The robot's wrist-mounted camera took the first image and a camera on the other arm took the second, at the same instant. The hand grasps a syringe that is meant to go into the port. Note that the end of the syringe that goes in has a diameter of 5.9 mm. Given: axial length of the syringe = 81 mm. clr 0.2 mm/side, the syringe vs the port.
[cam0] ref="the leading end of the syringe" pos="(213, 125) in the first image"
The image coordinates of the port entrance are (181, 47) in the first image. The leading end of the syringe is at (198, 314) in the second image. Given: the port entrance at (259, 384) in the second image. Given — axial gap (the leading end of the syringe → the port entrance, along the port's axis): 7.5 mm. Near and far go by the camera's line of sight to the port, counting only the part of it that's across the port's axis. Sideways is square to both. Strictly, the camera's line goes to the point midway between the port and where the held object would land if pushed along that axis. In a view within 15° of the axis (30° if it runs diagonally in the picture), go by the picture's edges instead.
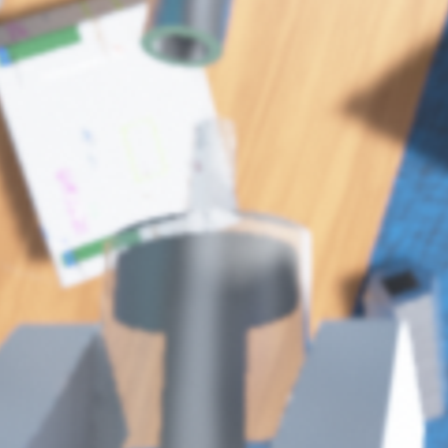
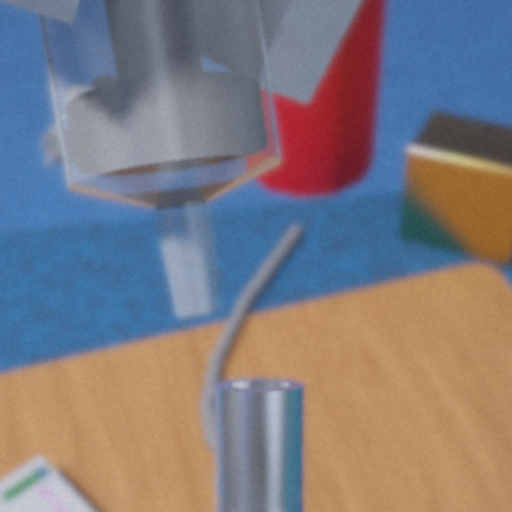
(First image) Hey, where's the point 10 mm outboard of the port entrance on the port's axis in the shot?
(166, 121)
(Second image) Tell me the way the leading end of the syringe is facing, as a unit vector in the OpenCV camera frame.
[0.14, 0.98, 0.13]
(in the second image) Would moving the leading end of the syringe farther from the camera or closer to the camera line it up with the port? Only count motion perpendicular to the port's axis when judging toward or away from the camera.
Closer
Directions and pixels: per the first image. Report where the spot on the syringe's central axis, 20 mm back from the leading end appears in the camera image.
(207, 286)
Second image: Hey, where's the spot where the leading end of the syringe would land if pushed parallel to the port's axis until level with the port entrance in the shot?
(199, 382)
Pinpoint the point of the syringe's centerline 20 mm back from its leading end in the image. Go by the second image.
(168, 126)
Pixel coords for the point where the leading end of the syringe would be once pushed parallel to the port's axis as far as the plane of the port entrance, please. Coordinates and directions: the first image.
(223, 71)
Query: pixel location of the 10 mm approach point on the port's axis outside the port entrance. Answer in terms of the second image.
(259, 292)
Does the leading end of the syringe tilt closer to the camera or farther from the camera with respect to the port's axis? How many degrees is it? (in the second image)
0.8 degrees closer
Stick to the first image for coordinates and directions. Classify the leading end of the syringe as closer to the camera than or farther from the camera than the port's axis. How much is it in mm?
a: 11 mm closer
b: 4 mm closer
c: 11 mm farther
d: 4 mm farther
d
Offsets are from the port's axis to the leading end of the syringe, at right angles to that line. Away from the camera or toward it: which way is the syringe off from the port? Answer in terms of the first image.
away
